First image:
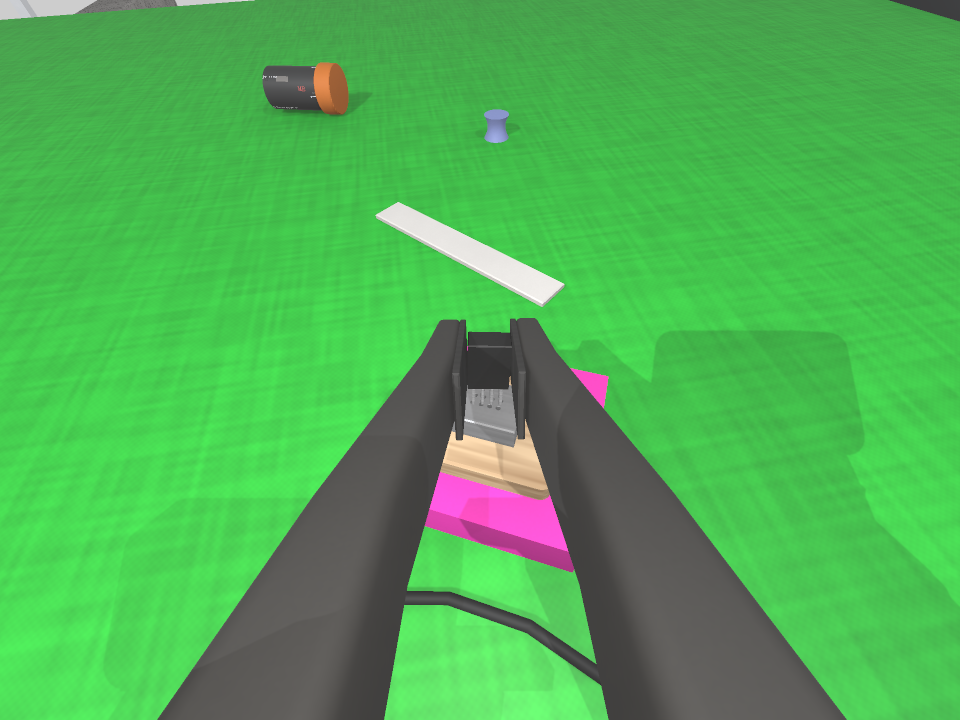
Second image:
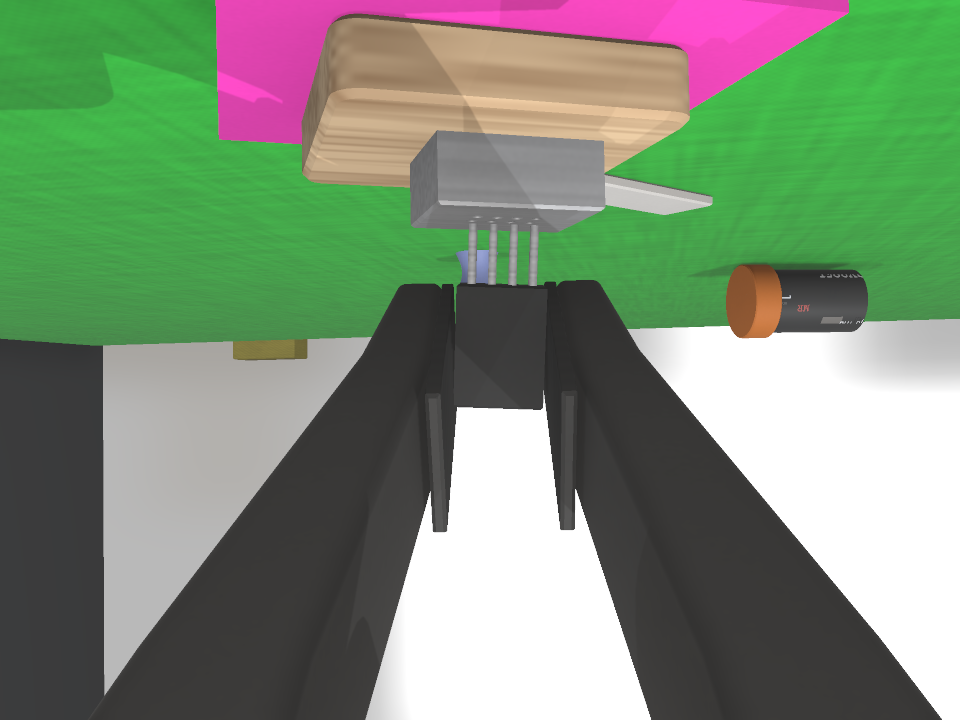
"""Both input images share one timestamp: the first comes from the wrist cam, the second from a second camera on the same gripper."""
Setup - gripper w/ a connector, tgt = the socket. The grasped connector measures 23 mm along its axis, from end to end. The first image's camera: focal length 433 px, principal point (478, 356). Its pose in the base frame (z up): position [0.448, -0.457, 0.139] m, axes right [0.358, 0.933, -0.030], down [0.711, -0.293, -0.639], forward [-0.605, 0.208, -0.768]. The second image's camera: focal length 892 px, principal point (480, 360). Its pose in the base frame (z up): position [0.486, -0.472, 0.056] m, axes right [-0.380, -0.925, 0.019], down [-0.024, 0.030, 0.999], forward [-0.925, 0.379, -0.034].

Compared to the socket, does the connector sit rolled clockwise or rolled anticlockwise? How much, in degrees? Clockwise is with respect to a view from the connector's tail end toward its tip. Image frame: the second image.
Anticlockwise, 17°
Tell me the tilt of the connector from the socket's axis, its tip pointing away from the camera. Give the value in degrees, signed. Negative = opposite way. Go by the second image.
-9
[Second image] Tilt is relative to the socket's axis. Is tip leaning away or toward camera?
toward
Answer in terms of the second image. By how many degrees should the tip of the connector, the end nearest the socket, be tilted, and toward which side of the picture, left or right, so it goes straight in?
3° to the left
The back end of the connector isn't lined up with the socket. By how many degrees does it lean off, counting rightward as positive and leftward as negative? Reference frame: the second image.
-3°
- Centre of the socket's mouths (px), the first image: (486, 401)
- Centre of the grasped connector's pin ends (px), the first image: (486, 400)
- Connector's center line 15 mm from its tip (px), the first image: (488, 361)
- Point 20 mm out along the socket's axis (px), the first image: (485, 357)
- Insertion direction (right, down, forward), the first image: [0.03, 0.64, 0.77]
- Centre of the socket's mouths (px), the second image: (504, 219)
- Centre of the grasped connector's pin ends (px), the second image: (503, 224)
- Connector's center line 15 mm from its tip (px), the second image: (500, 344)
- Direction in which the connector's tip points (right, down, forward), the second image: [0.03, -0.99, -0.12]
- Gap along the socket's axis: 0.6 mm
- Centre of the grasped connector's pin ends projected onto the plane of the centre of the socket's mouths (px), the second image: (503, 219)
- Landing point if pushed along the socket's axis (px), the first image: (486, 401)
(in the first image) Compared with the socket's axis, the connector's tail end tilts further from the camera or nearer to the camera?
Further
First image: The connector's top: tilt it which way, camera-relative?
Toward the camera.
